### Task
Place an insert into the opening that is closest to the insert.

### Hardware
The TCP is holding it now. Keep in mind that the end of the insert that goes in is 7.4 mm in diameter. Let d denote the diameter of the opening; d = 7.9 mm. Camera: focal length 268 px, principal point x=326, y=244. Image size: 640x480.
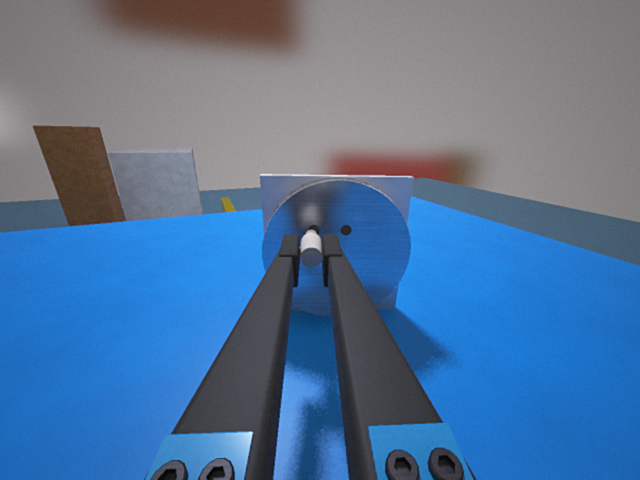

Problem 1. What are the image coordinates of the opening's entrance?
x=313, y=230

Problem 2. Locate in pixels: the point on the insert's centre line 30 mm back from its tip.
x=311, y=255

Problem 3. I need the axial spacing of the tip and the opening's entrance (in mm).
9.2 mm

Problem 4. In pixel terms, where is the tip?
x=311, y=234

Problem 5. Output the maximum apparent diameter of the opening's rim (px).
11 px

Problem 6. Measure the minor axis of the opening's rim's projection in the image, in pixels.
11 px

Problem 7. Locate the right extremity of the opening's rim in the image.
x=319, y=229

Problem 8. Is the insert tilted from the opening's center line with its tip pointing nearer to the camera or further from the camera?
nearer

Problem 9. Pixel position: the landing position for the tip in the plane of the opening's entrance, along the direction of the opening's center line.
x=311, y=230

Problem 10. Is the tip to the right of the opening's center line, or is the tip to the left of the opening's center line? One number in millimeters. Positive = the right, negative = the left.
-1.9

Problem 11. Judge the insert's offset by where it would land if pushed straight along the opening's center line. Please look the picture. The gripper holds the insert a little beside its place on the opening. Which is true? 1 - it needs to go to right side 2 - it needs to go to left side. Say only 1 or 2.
1

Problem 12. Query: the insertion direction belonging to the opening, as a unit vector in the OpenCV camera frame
[-0.06, -0.38, 0.92]
